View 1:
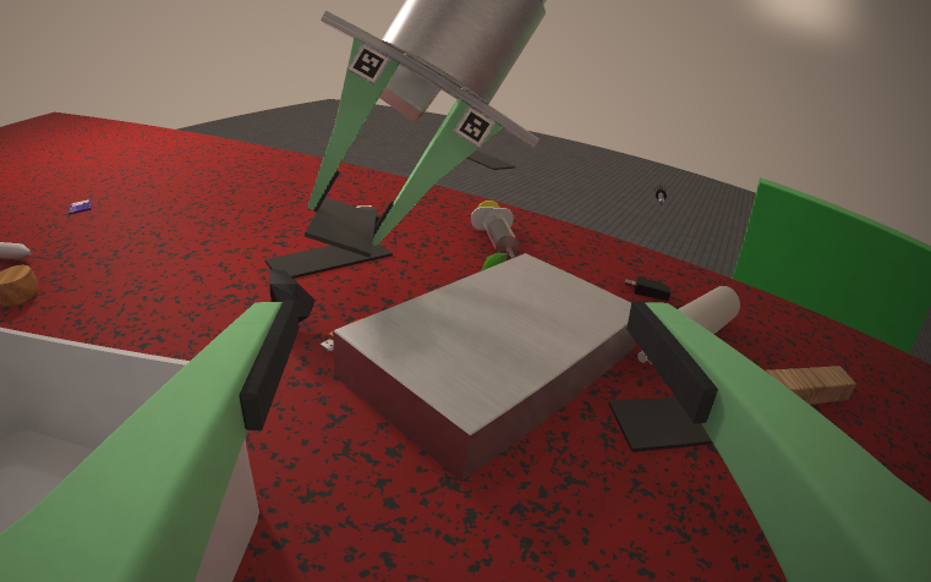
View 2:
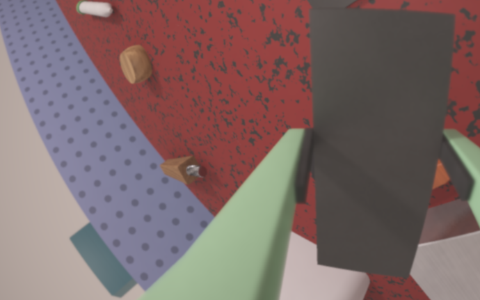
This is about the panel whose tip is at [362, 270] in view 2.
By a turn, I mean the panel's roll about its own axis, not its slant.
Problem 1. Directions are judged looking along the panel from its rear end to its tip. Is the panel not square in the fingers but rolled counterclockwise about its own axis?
No

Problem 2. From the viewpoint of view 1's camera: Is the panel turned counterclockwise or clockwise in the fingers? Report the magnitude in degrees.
12° counterclockwise

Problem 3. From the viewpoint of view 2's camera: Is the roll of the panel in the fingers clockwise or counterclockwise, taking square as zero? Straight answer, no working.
Clockwise

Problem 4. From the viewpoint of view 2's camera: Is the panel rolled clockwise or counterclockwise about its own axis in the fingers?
Clockwise
